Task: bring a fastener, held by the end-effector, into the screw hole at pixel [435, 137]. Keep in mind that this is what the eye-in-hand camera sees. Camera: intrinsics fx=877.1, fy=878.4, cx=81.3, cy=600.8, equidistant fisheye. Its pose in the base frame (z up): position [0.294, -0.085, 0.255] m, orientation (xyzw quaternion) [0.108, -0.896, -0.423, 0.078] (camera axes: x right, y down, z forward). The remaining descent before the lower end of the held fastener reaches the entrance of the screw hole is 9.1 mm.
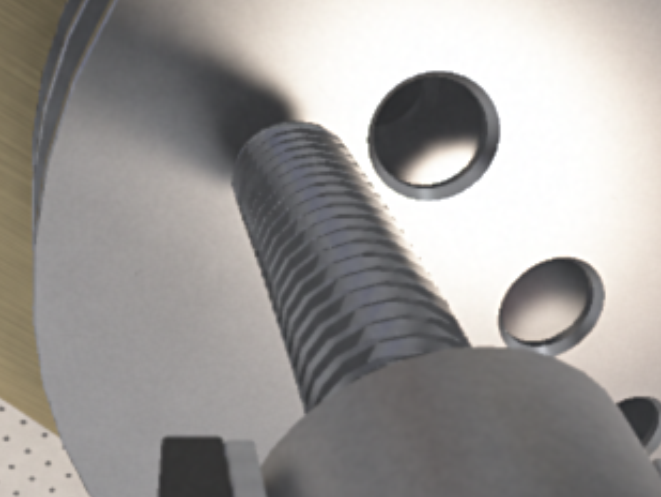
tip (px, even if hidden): (293, 176)
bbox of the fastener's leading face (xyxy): [235, 123, 350, 227]
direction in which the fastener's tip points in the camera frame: [0.00, -0.78, 0.63]
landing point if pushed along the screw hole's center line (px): (279, 155)
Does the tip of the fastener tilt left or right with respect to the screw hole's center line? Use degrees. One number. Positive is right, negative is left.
3
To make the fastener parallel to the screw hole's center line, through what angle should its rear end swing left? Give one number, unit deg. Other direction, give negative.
-3
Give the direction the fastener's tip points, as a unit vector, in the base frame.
[-0.04, -0.01, -1.00]
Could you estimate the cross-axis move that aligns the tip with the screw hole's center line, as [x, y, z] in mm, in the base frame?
[-24.1, -12.4, 0.0]
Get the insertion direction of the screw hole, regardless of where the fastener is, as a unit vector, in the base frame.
[0.00, 0.00, -1.00]
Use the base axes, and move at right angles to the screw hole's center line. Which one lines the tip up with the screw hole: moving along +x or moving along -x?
-x
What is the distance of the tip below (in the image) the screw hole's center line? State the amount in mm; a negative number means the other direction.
5.7
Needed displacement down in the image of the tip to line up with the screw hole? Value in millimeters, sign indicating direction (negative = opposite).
-5.7
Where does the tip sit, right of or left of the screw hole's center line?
left
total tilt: 3 deg
